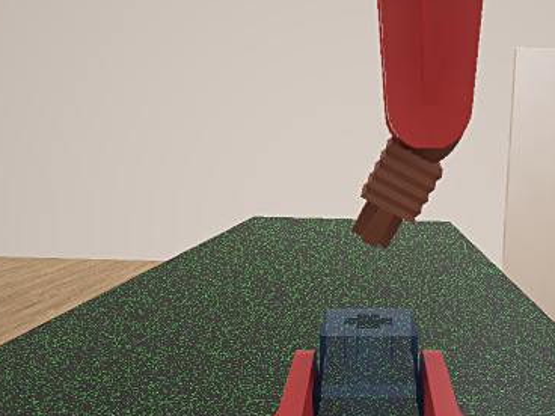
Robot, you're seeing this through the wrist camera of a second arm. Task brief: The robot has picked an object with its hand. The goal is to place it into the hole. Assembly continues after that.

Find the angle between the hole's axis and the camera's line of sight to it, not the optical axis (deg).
73°
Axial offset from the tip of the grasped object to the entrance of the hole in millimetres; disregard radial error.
17 mm
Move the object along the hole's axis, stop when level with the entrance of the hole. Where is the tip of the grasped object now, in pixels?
(369, 310)
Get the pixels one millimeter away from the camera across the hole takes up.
1.4
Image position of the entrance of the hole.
(368, 321)
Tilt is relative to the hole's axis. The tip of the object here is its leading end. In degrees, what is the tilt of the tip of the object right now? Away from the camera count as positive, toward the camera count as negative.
+11°
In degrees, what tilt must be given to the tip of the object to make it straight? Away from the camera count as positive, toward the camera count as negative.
-11°
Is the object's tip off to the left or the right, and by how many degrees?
The left, 28°
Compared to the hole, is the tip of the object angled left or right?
Left.
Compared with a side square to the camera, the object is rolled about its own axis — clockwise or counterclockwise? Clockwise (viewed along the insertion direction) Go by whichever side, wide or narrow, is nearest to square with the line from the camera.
Counterclockwise
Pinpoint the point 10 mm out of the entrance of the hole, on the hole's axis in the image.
(368, 274)
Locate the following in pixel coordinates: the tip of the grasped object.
(369, 237)
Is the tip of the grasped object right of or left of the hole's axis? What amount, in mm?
0 mm
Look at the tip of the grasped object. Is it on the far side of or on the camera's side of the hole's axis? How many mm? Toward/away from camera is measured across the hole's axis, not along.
Far side, 8 mm
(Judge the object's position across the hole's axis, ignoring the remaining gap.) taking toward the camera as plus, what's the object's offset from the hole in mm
-8 mm
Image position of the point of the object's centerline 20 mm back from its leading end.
(413, 158)
